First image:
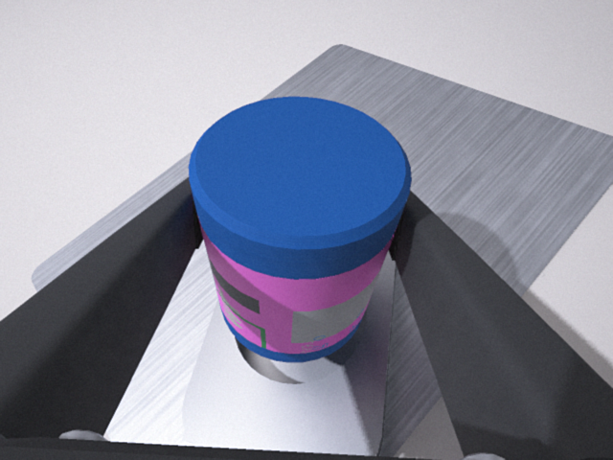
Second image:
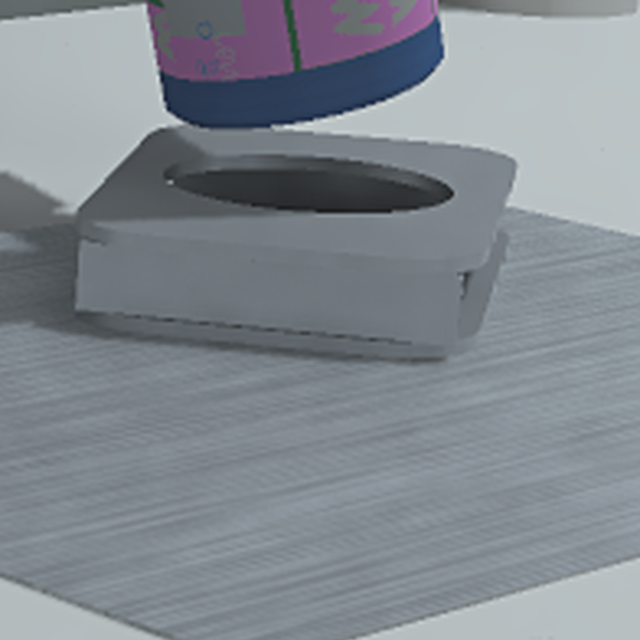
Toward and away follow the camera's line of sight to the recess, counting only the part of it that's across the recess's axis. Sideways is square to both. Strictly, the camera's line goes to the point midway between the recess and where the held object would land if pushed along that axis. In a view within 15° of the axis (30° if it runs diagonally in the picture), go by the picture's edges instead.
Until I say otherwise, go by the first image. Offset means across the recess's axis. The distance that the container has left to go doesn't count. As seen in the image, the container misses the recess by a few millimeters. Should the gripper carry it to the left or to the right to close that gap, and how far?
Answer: To the left, 2 mm
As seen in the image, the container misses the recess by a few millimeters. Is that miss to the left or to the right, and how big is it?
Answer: To the right, 2 mm
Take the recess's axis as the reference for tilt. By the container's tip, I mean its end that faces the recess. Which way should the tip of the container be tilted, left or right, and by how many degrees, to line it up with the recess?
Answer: Right, 15 degrees
